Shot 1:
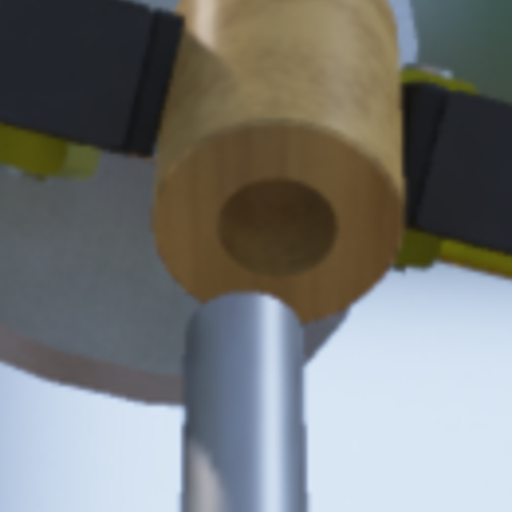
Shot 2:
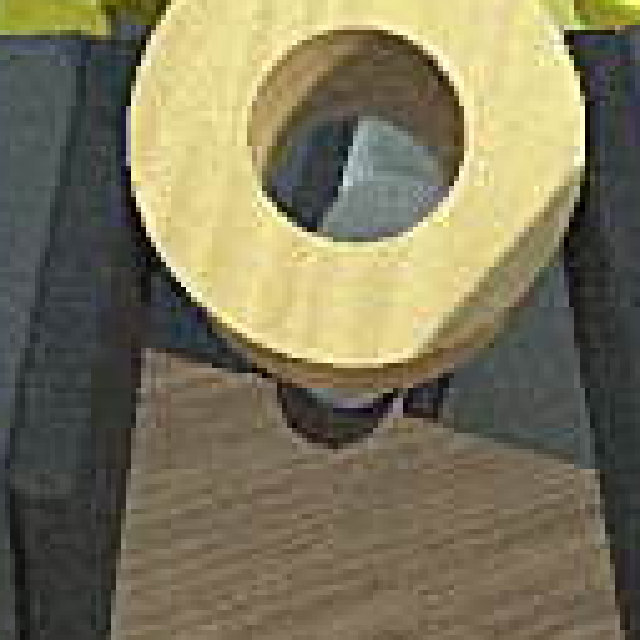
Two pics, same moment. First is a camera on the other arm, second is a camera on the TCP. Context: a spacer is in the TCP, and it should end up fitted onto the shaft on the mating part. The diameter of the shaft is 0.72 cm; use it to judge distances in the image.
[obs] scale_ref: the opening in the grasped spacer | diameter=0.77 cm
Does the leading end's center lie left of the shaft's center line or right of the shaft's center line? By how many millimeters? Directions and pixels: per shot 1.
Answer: Right, 2.1 mm
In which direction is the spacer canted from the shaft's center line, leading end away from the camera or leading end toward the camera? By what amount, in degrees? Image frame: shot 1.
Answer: Toward, 1°
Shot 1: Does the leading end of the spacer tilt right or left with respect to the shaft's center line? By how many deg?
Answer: Left, 2°
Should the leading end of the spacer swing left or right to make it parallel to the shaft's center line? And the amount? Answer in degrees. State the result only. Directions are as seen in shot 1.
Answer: Right, 2°
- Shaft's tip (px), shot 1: [244, 339]
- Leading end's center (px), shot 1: [277, 228]
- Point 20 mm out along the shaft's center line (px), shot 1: [244, 141]
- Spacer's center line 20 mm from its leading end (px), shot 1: [284, 56]
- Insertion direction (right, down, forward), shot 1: [0.00, 0.75, -0.66]
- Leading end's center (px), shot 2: [358, 206]
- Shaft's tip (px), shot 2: [392, 251]
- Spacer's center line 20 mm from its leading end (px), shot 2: [357, 140]
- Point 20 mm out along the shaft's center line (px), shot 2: [417, 192]
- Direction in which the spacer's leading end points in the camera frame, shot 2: [-0.02, 0.20, 0.98]
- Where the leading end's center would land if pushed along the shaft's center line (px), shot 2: [349, 235]
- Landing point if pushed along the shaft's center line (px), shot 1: [279, 337]
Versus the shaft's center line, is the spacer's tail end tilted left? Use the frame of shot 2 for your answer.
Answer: Yes
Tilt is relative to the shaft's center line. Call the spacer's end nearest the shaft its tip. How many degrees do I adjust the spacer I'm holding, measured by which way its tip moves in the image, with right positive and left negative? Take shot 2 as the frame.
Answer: -2°
